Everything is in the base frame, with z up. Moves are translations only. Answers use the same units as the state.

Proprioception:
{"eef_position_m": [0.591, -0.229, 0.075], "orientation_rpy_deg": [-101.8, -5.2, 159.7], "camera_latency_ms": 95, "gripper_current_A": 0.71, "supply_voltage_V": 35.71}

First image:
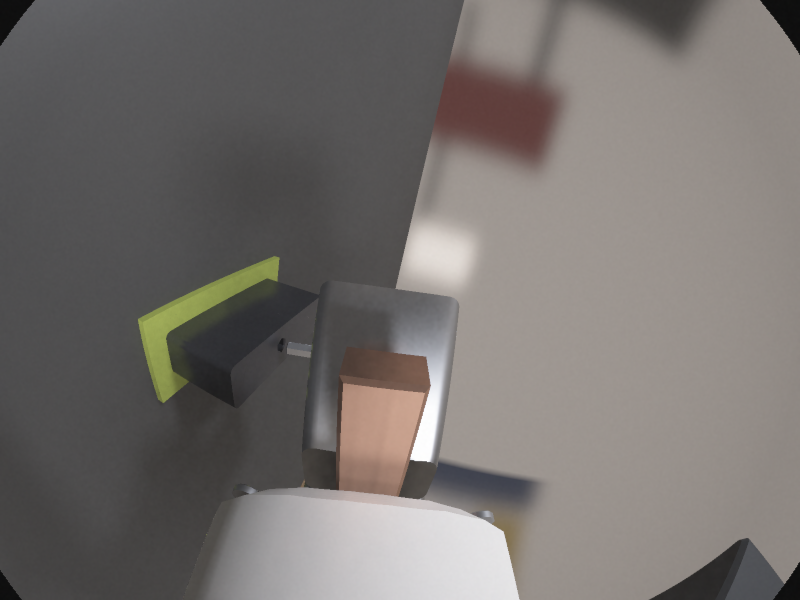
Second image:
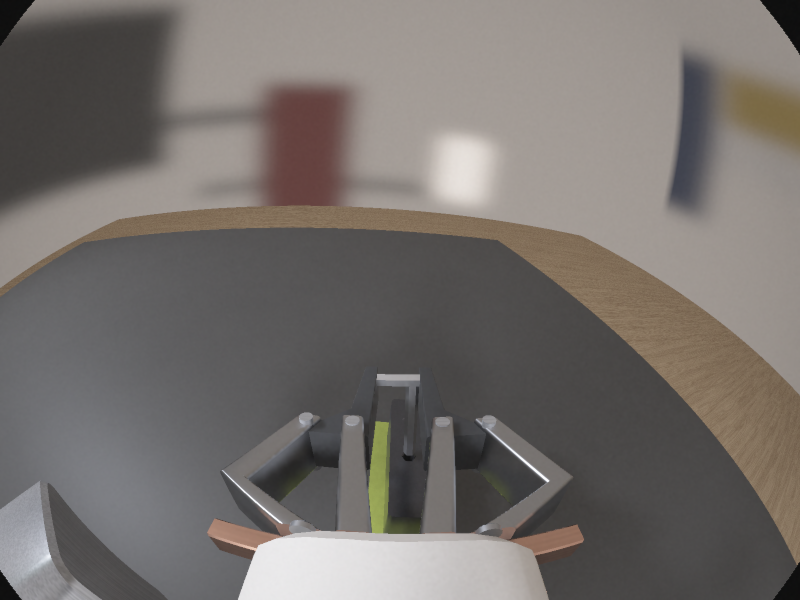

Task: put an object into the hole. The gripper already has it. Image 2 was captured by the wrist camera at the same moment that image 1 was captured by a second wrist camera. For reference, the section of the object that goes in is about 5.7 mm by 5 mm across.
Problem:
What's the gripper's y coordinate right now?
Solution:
-0.229
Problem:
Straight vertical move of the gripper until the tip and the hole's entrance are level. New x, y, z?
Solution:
[0.591, -0.229, 0.072]
